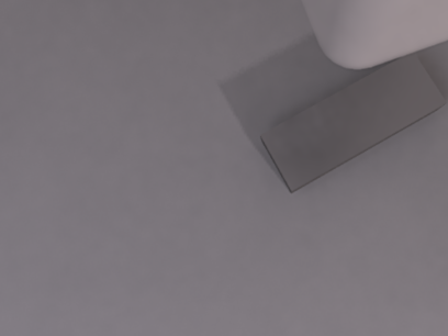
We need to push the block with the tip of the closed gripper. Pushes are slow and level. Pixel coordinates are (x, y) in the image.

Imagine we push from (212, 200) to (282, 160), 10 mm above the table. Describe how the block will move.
It slides along with almost no turn.
